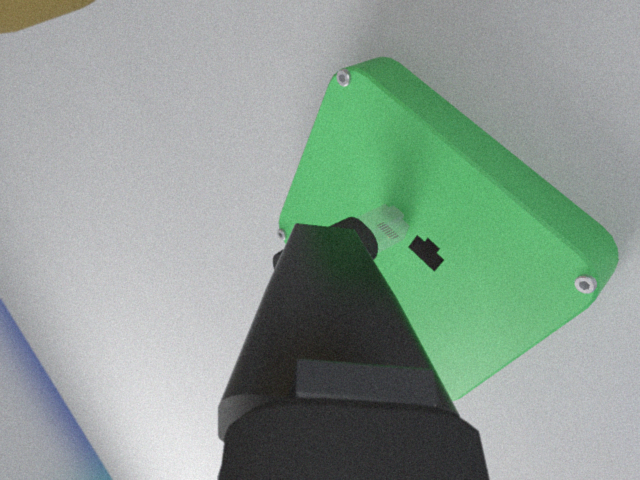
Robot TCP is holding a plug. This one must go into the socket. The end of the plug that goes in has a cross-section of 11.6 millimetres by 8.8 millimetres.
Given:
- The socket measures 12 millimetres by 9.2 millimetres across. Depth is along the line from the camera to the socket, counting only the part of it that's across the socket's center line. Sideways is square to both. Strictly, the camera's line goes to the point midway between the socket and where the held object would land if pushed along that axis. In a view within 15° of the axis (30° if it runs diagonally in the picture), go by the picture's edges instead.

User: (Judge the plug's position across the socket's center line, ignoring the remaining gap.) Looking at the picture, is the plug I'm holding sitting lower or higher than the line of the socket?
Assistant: higher
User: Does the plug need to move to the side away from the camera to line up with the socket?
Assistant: No
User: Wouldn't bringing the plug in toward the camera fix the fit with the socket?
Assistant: Yes
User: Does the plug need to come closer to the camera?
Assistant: Yes.
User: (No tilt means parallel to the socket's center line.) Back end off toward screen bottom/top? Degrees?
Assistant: Toward screen top, 6°
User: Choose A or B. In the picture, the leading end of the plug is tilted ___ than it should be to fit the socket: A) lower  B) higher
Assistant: A
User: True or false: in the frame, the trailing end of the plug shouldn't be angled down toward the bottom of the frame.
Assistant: False
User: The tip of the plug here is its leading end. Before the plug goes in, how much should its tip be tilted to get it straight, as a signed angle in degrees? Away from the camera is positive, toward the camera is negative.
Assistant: +6°
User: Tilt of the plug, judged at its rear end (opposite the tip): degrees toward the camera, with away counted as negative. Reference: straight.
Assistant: -6°
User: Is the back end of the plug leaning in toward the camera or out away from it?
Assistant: away
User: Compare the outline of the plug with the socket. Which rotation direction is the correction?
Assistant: Clockwise
